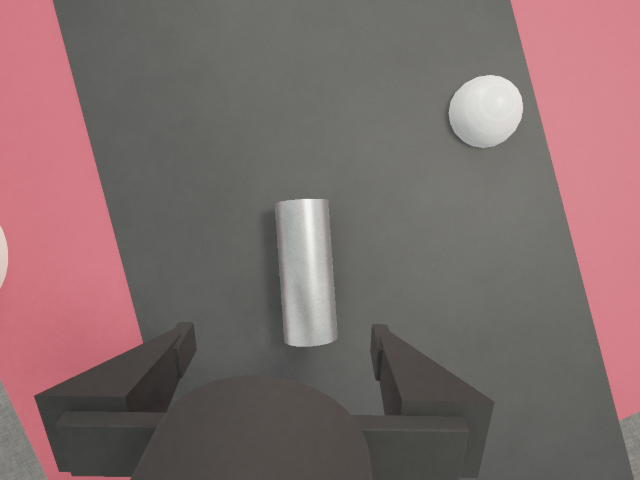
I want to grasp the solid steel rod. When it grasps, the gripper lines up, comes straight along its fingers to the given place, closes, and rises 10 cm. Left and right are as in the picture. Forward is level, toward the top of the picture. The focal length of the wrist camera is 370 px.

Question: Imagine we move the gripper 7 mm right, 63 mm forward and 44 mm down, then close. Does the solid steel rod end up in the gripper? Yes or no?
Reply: No

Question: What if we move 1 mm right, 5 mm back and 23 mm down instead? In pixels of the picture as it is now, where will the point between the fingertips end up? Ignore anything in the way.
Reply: (289, 334)

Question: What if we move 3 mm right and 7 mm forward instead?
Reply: (290, 322)
